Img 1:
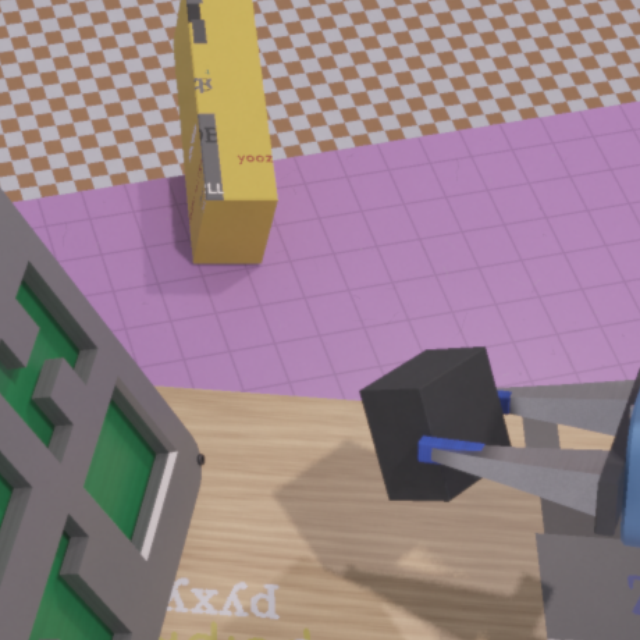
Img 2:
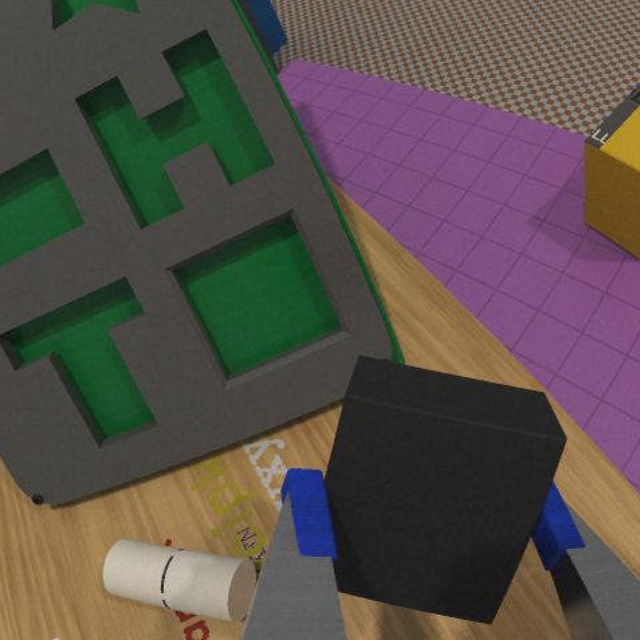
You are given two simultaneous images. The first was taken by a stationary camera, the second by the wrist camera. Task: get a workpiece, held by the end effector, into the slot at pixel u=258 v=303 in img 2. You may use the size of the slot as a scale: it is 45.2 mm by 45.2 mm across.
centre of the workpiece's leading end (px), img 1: (406, 424)
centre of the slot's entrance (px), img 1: (132, 468)
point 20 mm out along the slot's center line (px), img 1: (179, 465)
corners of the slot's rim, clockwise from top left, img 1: (119, 383), (174, 452), (145, 553), (87, 485)
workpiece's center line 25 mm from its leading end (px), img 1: (465, 422)
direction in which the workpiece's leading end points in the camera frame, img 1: [-0.64, 0.05, 0.77]
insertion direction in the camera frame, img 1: [-0.81, 0.10, 0.58]
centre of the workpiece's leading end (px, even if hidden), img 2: (428, 461)
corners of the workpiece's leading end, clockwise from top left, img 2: (360, 356), (541, 393), (485, 554), (320, 518)
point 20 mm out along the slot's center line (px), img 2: (259, 320)
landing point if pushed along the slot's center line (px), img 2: (364, 330)
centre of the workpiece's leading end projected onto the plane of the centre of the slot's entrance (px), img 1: (181, 441)
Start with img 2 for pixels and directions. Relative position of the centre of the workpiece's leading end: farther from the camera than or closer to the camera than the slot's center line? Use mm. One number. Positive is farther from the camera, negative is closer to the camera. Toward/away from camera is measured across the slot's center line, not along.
21
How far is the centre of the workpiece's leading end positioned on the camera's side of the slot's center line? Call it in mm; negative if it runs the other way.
-21
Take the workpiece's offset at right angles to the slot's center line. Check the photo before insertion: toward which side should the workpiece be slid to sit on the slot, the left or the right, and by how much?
The left, 33 mm
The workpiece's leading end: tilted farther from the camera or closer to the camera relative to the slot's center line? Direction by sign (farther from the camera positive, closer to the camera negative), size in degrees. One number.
9
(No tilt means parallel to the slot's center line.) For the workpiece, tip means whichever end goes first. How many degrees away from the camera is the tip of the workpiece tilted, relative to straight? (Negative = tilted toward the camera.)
9°
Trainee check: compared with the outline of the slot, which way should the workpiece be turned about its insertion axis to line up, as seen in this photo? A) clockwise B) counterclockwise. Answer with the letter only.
B
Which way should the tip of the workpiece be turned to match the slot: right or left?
Left
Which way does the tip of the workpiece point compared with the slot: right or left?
Right
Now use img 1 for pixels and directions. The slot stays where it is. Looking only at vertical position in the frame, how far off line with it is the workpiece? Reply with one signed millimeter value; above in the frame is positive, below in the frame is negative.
+9 mm
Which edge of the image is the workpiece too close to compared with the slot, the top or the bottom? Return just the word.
top
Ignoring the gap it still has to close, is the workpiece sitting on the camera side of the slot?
No
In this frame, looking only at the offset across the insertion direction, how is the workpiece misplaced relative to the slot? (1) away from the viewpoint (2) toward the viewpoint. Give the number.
1
